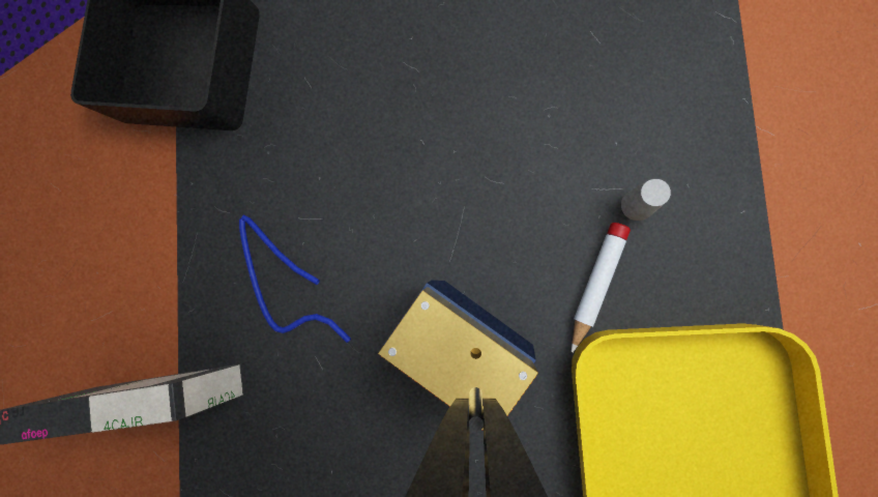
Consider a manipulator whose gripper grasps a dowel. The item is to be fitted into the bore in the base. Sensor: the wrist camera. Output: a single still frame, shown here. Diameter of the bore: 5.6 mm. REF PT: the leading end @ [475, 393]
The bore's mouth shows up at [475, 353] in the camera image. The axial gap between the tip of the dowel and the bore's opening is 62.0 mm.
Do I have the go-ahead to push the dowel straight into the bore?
Yes. It's lined up and straight, so guide it straight in.
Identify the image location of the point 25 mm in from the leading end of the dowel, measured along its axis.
[476, 418]
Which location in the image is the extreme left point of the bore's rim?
[470, 353]
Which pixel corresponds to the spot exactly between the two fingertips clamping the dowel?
[476, 415]
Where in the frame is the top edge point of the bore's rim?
[475, 347]
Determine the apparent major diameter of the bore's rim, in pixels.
11 px
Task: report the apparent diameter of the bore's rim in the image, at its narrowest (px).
11 px
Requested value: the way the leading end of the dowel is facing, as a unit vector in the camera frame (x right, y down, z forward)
[0.08, 0.02, 1.00]
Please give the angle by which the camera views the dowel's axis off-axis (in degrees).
17°
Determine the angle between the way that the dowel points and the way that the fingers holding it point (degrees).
0°
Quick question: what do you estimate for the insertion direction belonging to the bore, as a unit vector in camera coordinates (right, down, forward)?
[0.08, 0.01, 1.00]
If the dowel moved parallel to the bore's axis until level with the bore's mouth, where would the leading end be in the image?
[475, 354]
